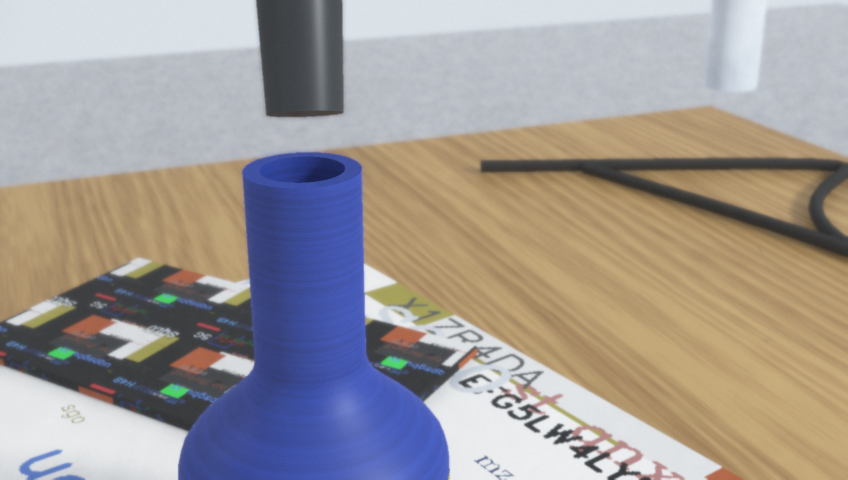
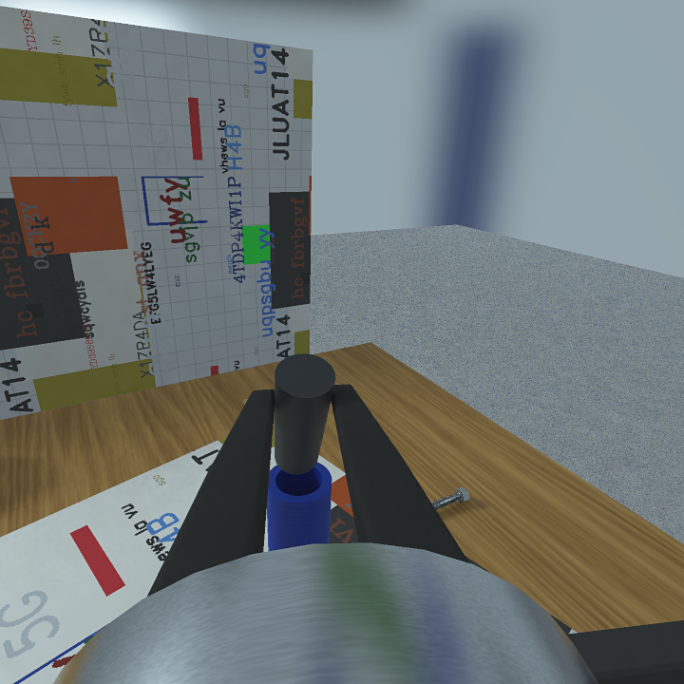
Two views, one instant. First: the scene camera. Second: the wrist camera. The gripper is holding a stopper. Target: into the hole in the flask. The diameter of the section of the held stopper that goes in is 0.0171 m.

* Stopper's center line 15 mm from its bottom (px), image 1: (301, 38)
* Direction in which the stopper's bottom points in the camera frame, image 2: [-0.13, 0.73, 0.67]
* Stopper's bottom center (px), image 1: (305, 114)
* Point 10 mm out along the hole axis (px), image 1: (300, 121)
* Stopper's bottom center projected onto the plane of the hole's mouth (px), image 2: (296, 480)
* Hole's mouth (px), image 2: (299, 479)

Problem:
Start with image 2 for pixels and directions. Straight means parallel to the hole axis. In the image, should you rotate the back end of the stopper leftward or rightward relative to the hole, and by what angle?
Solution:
Leftward, 4°

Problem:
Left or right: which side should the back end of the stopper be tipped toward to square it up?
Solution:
Left

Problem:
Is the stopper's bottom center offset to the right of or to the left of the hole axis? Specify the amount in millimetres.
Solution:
Left, 0.9 mm

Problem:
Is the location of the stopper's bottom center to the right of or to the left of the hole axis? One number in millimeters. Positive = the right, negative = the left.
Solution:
-0.9
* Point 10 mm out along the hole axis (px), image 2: (299, 457)
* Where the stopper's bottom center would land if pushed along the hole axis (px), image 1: (307, 168)
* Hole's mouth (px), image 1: (302, 169)
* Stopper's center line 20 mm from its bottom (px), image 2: (300, 420)
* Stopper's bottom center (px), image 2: (296, 455)

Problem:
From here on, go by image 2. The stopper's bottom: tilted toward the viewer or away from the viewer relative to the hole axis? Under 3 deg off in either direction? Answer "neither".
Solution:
Away

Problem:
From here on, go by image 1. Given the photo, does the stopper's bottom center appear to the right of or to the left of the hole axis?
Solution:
Right
